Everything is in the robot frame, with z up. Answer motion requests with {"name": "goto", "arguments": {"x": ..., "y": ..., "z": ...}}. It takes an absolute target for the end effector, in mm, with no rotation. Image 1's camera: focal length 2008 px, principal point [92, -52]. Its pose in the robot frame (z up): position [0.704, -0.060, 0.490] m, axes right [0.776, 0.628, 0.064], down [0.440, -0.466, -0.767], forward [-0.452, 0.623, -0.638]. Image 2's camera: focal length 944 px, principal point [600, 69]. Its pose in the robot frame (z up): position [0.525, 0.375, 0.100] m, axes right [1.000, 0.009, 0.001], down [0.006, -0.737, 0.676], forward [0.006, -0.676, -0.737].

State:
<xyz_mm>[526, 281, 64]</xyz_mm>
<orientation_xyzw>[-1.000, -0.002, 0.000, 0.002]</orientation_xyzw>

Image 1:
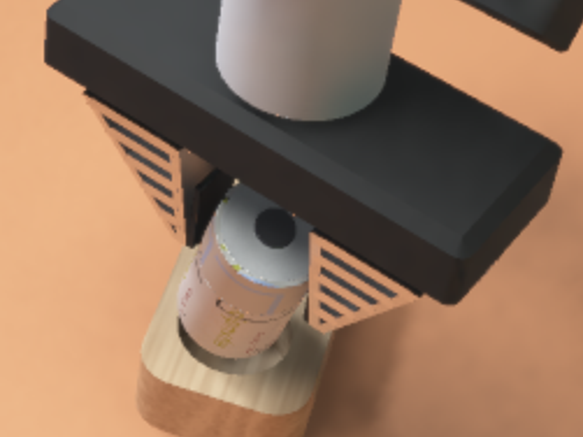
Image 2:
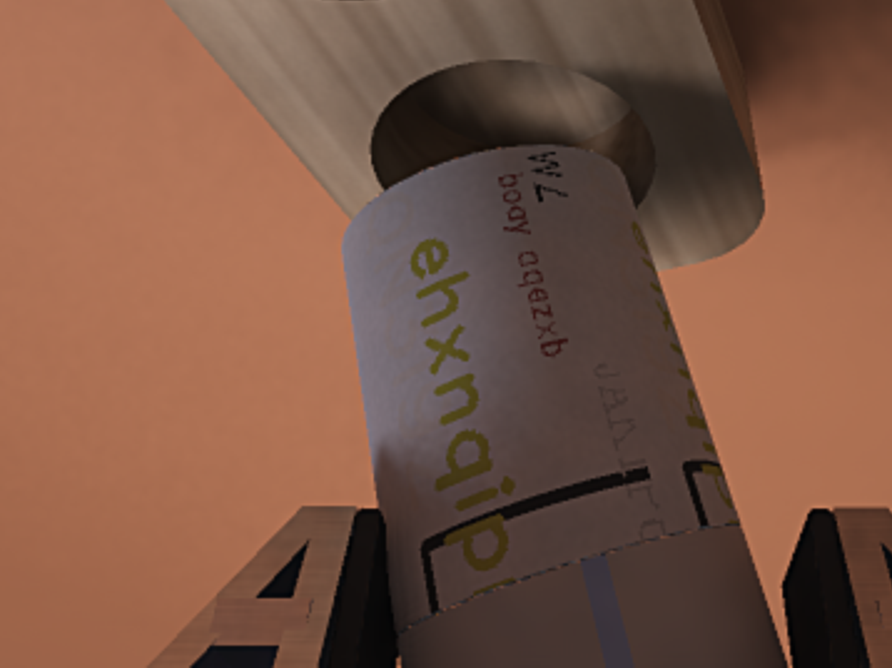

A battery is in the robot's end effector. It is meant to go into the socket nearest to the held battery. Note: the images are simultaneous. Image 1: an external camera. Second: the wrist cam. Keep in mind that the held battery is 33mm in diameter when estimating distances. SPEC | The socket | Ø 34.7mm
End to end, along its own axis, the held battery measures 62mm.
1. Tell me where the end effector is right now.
[526, 281, 64]
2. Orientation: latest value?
[-1.000, -0.002, 0.000, 0.002]
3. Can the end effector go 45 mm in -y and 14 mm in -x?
{"name": "goto", "arguments": {"x": 512, "y": 236, "z": 64}}
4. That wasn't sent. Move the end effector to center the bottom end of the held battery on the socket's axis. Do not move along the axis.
{"name": "goto", "arguments": {"x": 528, "y": 281, "z": 64}}
